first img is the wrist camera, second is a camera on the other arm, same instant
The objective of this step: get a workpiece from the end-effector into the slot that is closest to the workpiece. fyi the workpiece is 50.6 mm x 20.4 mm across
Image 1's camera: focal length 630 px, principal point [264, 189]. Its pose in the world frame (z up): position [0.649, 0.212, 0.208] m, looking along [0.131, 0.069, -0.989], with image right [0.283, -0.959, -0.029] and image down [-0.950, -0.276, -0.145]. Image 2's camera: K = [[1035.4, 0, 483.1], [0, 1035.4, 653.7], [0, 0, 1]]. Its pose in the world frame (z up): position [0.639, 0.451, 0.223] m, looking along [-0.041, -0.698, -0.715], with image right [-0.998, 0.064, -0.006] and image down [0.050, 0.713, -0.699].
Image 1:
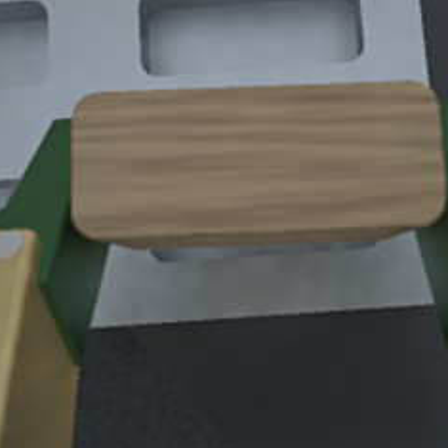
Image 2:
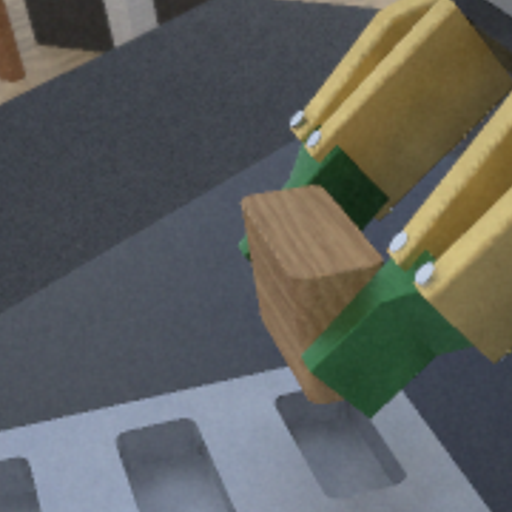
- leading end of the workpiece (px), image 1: [258, 189]
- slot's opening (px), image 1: [262, 207]
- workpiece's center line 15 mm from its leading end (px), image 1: [258, 175]
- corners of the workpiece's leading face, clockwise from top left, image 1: [118, 140], [393, 129], [401, 239], [118, 251]
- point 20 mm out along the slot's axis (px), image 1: [259, 195]
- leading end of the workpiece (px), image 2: [324, 349]
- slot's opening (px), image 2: [337, 437]
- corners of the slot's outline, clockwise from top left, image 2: [270, 397], [344, 380], [411, 481], [329, 502]
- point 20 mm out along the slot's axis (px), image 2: [328, 367]
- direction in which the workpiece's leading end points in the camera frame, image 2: [0.02, 0.72, 0.69]
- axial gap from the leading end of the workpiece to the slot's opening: 25.1 mm
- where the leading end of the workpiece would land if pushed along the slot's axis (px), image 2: [335, 437]
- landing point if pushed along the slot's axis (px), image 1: [262, 206]
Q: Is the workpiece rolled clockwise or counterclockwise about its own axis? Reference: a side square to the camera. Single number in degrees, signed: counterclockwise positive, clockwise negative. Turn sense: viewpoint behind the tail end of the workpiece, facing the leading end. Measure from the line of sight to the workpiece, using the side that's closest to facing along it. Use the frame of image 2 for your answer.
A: 12
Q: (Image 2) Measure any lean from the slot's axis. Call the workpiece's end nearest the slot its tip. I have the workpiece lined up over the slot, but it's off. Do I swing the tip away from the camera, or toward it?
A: Away from the camera.
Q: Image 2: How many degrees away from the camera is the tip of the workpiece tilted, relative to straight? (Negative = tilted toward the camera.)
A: -2°
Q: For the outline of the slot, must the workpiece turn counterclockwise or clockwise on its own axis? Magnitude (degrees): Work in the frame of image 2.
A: counterclockwise, 2°
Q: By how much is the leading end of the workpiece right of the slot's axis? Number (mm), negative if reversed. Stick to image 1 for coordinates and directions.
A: 0.0
